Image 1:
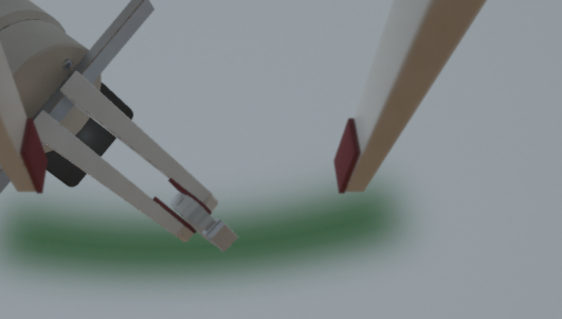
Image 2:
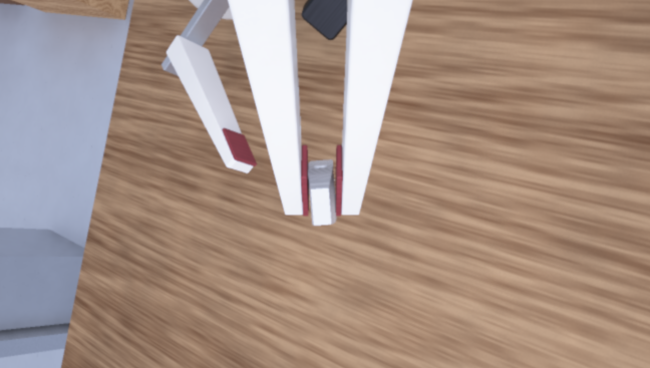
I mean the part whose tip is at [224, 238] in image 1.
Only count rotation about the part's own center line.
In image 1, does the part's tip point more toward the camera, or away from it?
toward
